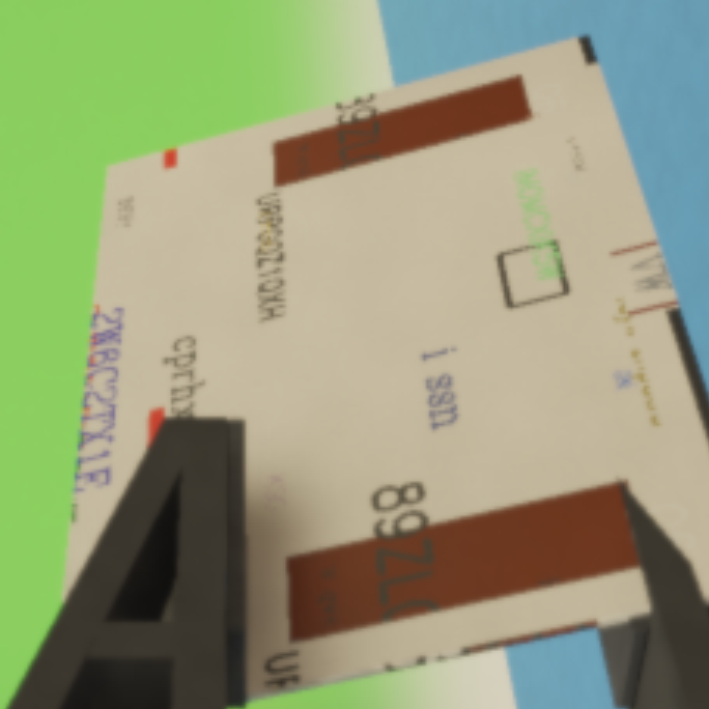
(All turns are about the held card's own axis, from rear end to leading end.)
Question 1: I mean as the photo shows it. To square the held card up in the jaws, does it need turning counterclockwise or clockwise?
Clockwise
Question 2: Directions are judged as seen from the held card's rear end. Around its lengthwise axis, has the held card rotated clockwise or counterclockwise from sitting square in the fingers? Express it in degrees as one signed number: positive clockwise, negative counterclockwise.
-17
